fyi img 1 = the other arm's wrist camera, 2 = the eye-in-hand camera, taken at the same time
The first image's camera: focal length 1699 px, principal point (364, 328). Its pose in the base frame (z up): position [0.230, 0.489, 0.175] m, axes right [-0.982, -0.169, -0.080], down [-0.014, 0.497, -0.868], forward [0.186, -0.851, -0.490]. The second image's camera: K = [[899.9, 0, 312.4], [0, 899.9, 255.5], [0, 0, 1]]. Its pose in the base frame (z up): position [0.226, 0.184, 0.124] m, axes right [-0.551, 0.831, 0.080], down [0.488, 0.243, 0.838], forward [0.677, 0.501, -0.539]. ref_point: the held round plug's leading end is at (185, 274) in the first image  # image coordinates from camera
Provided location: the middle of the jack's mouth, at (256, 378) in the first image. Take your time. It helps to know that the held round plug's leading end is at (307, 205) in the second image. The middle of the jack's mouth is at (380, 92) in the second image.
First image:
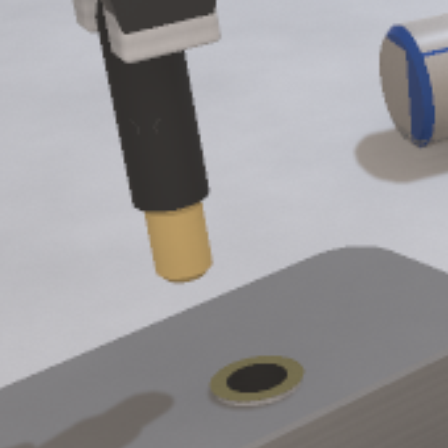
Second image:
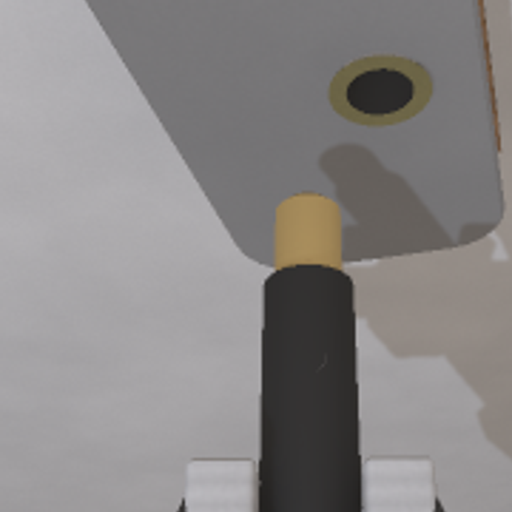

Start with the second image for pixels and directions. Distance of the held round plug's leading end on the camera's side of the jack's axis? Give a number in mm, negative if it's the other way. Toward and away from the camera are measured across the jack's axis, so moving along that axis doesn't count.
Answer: -5.3
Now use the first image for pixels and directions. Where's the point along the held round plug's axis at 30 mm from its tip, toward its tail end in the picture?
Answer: (153, 103)
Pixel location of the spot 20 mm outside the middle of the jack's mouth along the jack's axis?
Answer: (238, 269)
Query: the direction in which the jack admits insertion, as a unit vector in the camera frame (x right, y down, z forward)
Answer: [0.12, 0.89, 0.44]
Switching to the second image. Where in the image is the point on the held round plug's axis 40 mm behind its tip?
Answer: (310, 468)
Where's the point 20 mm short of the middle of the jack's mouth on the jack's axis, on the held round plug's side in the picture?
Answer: (387, 199)
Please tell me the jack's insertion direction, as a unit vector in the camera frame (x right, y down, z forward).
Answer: [-0.01, -0.85, 0.53]
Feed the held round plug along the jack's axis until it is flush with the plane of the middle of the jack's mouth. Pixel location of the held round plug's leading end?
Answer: (307, 118)
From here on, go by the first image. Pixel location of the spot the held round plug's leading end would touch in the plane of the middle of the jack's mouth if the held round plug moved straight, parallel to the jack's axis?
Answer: (202, 362)
